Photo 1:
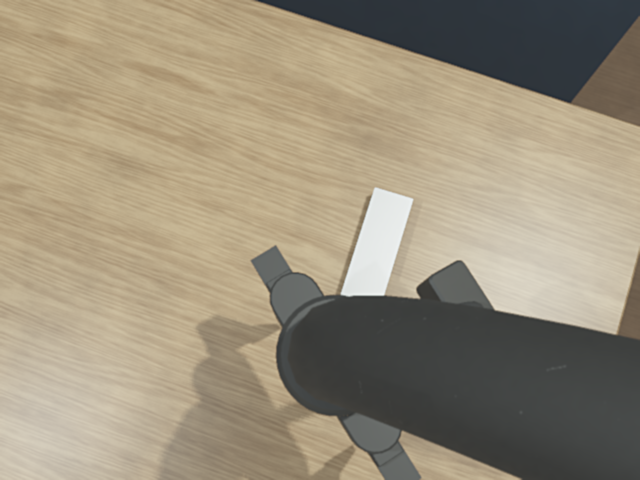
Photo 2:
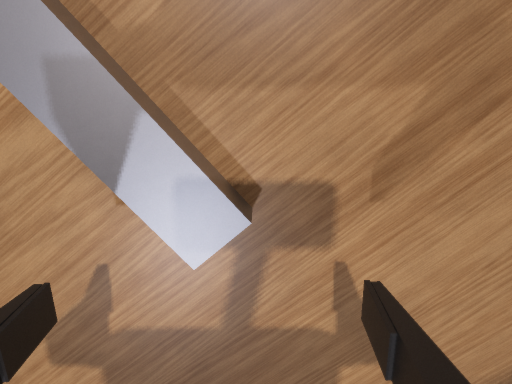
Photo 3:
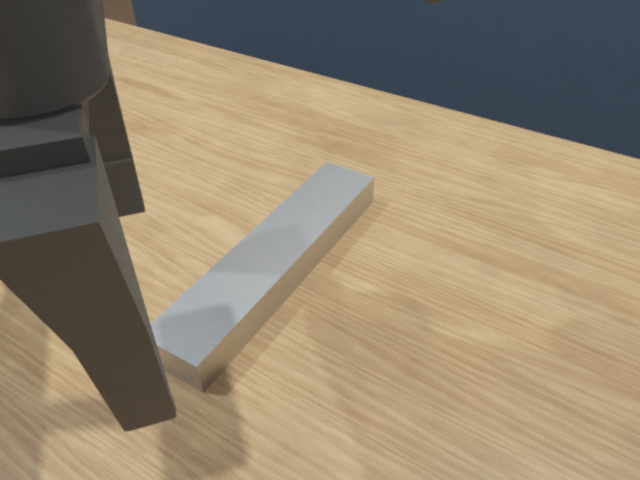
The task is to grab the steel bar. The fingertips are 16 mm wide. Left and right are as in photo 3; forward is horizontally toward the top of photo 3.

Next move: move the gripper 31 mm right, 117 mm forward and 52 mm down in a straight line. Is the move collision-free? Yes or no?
No
